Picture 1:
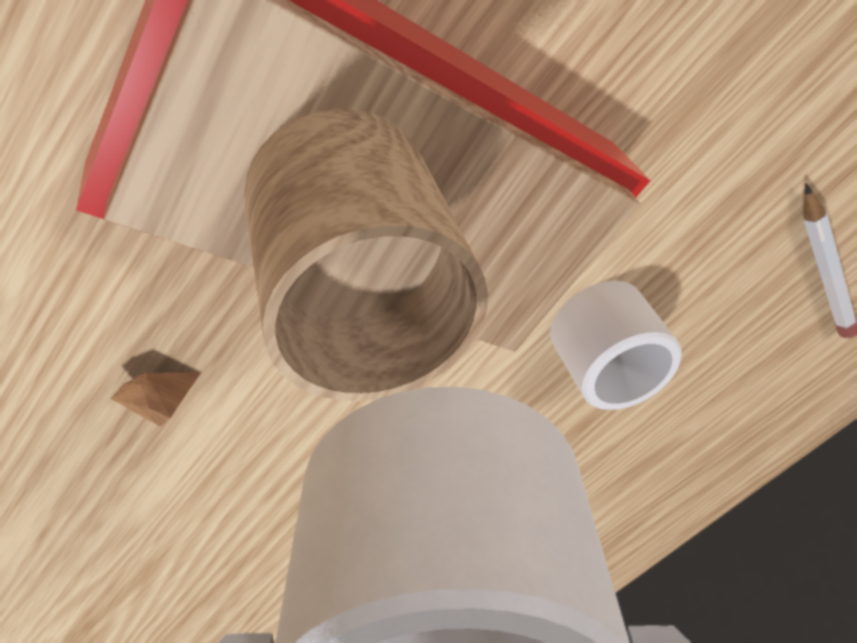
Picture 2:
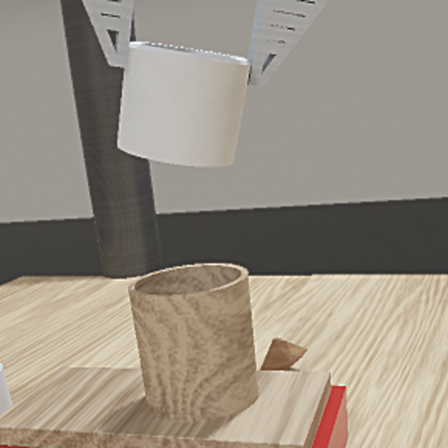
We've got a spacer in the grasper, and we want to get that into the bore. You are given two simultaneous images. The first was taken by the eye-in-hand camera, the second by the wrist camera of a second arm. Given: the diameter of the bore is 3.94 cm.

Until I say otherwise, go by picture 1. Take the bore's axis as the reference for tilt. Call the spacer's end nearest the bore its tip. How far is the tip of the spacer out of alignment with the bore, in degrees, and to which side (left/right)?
12 degrees, right

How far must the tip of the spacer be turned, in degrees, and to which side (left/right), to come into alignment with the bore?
12 degrees, left

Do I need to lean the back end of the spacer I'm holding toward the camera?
No.

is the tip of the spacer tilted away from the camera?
yes

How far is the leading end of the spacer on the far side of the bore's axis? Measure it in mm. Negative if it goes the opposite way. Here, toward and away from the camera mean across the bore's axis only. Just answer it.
-6

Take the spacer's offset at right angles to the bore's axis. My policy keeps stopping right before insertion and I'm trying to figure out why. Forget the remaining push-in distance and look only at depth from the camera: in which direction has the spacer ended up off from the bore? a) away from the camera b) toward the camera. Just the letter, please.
b

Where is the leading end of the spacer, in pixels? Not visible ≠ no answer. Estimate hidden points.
[441, 495]

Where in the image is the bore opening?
[379, 322]

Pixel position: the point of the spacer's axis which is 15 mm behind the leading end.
[446, 587]

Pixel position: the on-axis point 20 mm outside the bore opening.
[404, 397]

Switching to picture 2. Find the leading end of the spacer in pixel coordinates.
[175, 152]

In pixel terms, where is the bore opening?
[187, 279]

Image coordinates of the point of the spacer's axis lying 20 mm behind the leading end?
[184, 87]

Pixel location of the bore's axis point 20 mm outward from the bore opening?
[180, 223]

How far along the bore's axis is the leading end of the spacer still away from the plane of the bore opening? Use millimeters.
44 mm

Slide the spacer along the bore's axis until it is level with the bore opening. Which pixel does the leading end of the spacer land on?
[191, 282]

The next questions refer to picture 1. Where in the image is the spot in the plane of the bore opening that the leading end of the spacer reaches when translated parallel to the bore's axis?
[376, 299]

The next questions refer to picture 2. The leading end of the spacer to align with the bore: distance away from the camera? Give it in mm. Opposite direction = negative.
6

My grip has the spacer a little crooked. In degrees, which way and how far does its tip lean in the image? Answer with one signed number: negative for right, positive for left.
15°

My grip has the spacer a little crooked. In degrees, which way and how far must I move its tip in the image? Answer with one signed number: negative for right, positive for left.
-15°
